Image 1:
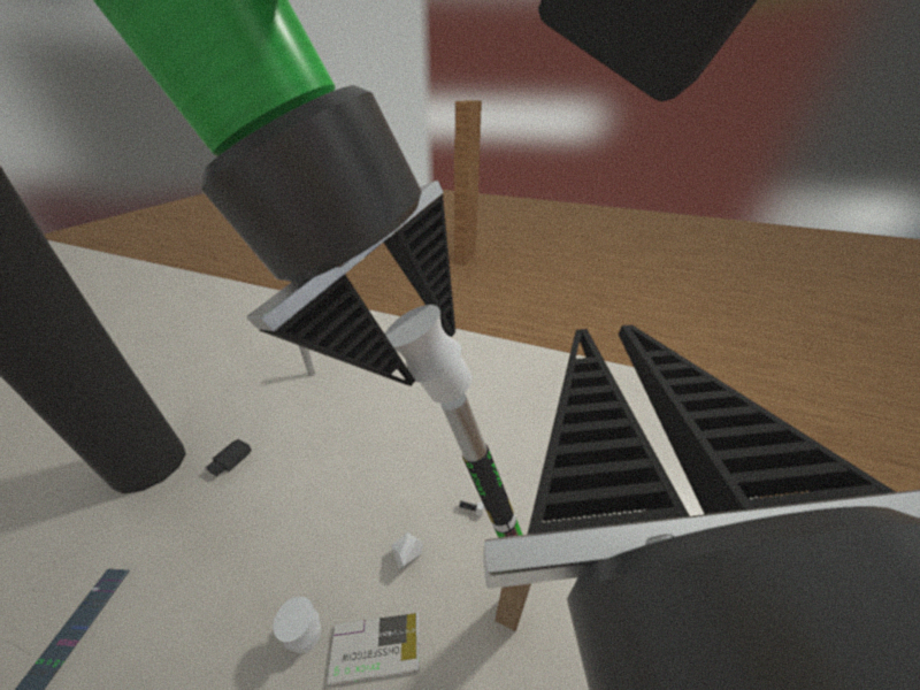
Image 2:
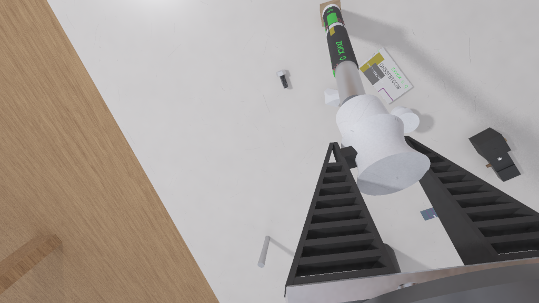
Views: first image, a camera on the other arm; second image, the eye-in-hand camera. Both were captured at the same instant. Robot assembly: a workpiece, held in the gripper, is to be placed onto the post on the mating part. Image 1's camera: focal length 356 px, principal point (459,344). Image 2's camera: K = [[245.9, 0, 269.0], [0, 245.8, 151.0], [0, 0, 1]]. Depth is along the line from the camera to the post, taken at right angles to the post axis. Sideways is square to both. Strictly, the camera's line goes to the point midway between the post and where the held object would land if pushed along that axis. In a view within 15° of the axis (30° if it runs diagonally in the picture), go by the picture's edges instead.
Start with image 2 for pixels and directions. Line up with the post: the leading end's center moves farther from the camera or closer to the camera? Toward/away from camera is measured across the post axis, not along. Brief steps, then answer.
Image 2: leading end at (358,113), post at (354,105)
Image 1: leading end at (450,385), post at (453,400)
Let g be the gap along the axis, d the offset away from image 2's camera, and s the offset to the right in image 2
s ≈ 0.9 mm
In image 2 it looks 4.4 mm out along the axis: 0.62 g + 0.78 d = 4.4
In image 1 it looks 1.7 mm across the axis (right is positive): -0.86 d - 0.51 s = 1.7
Solving: g = 10.3 mm, d = -2.5 mm
=> Farther
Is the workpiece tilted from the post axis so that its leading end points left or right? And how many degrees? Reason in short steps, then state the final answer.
Leading end at (358,113)
30 mm back along its center line: (382,158)
If it were straight, that would be at (370,157)
The difference has a component of 12.0 px right
At about 2.56 px/mm, that's 12.0 / 2.56 = 4.7 mm
Its back end leans asin(4.7 / 30) = 9° that way, so its leading end points left
=> Left, 9°
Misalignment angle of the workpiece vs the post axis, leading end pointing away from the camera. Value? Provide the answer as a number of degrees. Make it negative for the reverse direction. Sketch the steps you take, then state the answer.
Leading end at (358,113)
30 mm back along its center line: (382,158)
If it were straight, that would be at (370,157)
The difference has a component of 3.7 px farther from the camera
At about 1.51 px/mm, that's 3.7 / 1.51 = 2.5 mm
Its back end leans asin(2.5 / 30) = 5° that way, so its leading end points closer to the camera
=> -5
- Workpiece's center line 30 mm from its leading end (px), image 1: (421,340)
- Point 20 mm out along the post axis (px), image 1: (440,369)
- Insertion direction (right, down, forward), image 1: [0.32, 0.84, 0.44]
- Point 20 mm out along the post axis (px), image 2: (360,130)
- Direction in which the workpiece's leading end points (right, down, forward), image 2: [-0.10, -0.73, 0.67]
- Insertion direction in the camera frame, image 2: [0.08, -0.73, 0.68]
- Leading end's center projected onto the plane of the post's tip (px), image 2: (355,101)
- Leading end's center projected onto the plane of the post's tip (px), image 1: (457,401)
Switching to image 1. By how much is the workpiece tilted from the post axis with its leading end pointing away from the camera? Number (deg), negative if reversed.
5
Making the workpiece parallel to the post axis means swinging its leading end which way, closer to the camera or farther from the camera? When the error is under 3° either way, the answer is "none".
Closer
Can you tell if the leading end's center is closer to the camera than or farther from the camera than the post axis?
Closer
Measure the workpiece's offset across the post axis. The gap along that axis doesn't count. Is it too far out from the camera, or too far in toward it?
Too far in toward the camera, 2.1 mm.
